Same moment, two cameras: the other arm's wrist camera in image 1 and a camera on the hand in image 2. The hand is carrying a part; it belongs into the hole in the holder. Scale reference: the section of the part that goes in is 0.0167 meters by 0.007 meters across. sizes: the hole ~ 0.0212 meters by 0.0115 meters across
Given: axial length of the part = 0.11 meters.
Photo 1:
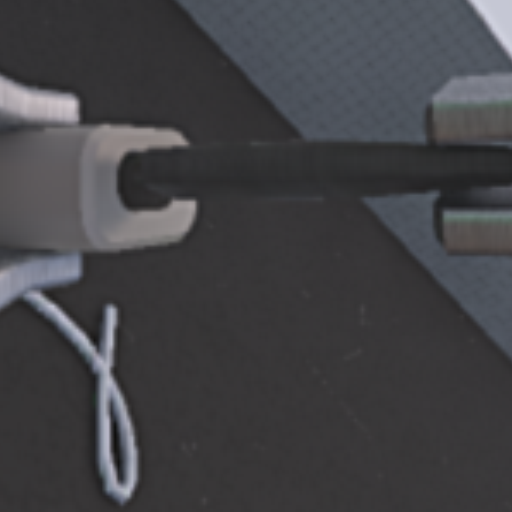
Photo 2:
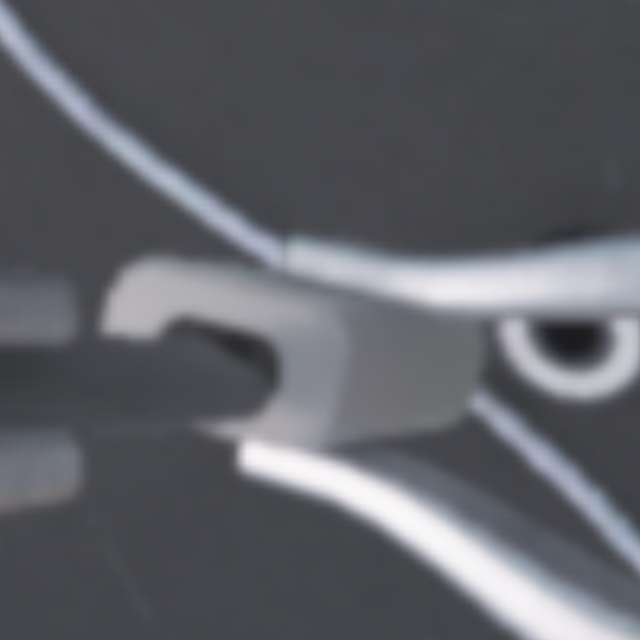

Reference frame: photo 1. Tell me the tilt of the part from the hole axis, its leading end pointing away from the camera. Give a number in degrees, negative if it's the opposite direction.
0.0
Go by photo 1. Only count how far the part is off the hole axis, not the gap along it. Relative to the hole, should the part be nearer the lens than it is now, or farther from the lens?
Farther
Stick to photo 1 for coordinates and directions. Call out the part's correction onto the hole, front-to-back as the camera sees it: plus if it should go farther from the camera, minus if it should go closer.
+4.1 mm
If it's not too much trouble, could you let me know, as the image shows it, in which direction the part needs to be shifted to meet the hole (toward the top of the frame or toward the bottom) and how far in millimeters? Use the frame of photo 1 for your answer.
Toward the bottom of the frame, 1.0 mm
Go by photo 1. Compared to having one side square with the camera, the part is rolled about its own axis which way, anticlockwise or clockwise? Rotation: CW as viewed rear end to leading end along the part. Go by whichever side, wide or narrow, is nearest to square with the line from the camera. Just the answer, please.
Clockwise
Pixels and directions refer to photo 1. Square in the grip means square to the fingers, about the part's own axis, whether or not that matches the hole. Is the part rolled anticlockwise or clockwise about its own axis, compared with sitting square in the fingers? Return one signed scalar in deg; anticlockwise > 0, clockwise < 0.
-31.0
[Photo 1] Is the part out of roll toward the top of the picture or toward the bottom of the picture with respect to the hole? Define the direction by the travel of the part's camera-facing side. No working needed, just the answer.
Up
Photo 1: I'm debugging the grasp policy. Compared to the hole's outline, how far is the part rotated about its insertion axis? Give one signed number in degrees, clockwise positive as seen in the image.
15.6°
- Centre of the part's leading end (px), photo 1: (146, 174)
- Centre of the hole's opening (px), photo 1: (148, 180)
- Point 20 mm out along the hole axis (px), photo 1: (243, 178)
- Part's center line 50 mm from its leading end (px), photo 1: (422, 168)
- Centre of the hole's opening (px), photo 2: (215, 362)
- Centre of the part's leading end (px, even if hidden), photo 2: (232, 376)
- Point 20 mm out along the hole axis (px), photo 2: (148, 364)
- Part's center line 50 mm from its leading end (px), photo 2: (40, 386)
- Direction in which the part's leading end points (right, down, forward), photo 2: [0.41, 0.01, 0.91]
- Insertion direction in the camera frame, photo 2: [0.41, 0.01, 0.91]
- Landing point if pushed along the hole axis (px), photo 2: (239, 376)
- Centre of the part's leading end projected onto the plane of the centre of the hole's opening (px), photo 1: (135, 175)
